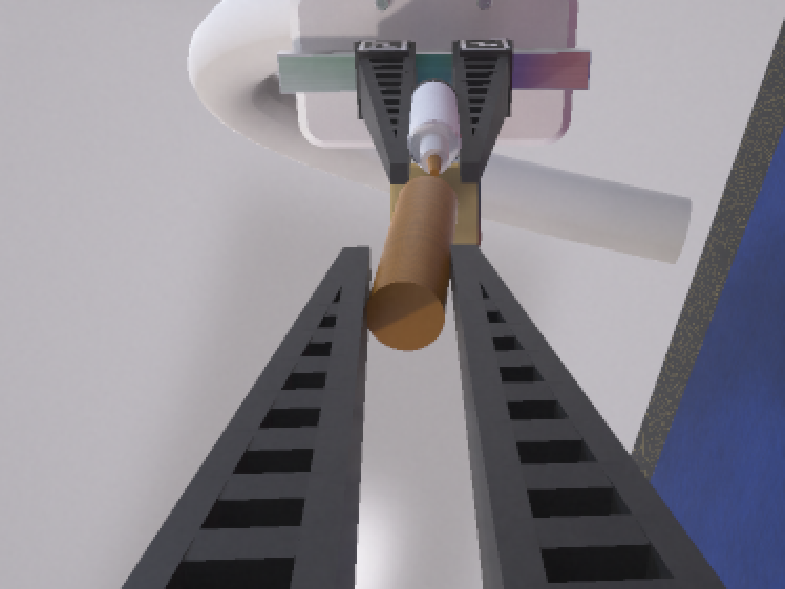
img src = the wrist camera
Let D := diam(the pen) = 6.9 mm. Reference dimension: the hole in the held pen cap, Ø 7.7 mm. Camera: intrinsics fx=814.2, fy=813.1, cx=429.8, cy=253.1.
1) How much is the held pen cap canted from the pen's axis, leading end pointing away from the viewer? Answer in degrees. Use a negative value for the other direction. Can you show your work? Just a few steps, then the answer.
If it were straight, the held pen cap would be seen about 22° from end-on
It's seen about 23° from end-on
Its rear end leans 23 - 22 = 1° away from the viewer, so its leading end points toward the viewer
Answer: -1
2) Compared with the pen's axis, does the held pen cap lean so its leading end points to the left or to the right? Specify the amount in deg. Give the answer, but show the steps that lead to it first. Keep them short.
Leading end at (428, 203)
30 mm back along its center line: (412, 278)
If it were straight, that would be at (427, 278)
The difference has a component of 14.3 px to the left
At about 6.53 px/mm, that's 14.3 / 6.53 = 2.2 mm
Its rear end leans asin(2.2 / 30) = 4° that way, so its leading end points to the right
Answer: right, 4°
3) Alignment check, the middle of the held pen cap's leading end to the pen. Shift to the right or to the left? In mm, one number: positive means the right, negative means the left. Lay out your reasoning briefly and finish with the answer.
Leading end at (428, 203), pen at (434, 172)
Gap along the axis ≈ 25.0 mm
Pushed straight on, it lands at (428, 158)
Its miss has a component of 6.3 px to the left
Scale that way ≈ 4.66 px/mm
Offset = 6.3 / 4.66 = 1.4 mm
Answer: 1.4
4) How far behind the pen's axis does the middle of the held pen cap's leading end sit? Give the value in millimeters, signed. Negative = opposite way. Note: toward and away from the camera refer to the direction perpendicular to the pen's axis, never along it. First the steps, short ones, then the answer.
Leading end at (428, 203), pen at (434, 172)
Gap along the axis ≈ 25.0 mm
Pushed straight on, it lands at (428, 158)
Its miss has a component of 14.0 px toward the viewer
Scale that way ≈ 4.4 px/mm
Offset = 14.0 / 4.4 = 3.2 mm
Answer: -3.2
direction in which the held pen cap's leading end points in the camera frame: [0.08, -0.44, 0.90]
